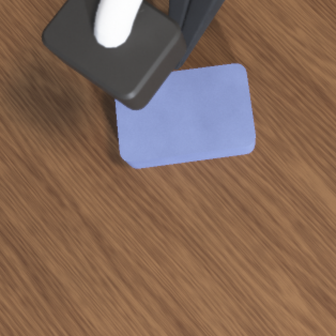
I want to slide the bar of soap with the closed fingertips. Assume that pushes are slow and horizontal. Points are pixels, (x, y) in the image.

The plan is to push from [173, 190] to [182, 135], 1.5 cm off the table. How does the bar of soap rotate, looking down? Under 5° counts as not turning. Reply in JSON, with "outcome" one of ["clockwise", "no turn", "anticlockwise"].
{"outcome": "no turn"}
